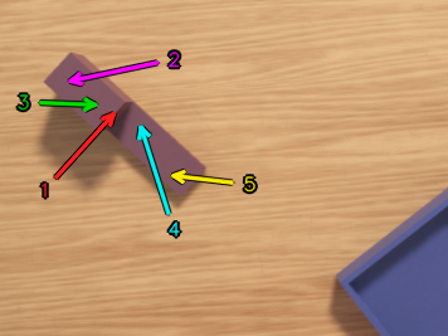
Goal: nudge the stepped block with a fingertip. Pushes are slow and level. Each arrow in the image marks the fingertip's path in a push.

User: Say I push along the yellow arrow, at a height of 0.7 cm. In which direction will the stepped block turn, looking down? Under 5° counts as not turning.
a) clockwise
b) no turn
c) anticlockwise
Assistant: a
